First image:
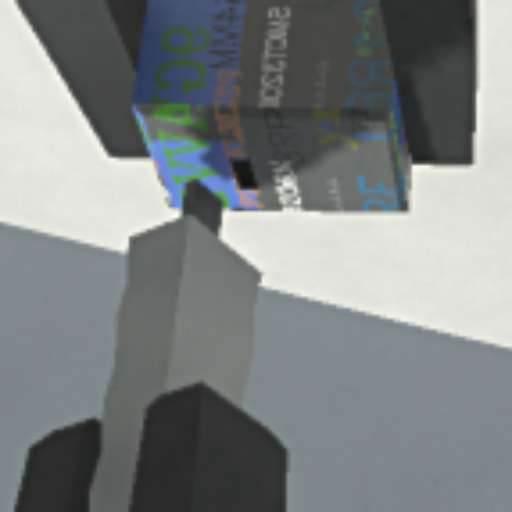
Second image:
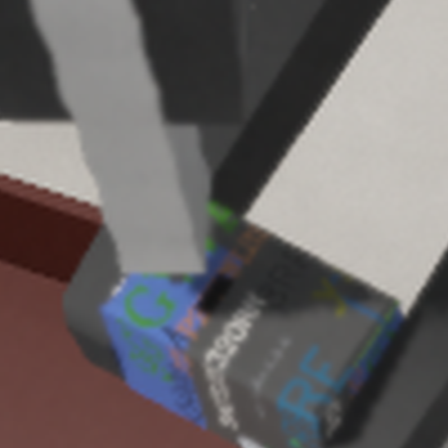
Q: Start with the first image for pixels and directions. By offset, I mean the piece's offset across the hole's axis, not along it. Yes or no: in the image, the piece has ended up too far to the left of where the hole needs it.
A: Yes
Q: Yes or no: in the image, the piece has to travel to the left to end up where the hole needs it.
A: No
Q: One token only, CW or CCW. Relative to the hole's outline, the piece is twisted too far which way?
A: CCW
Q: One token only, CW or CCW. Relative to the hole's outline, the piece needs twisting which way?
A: CW
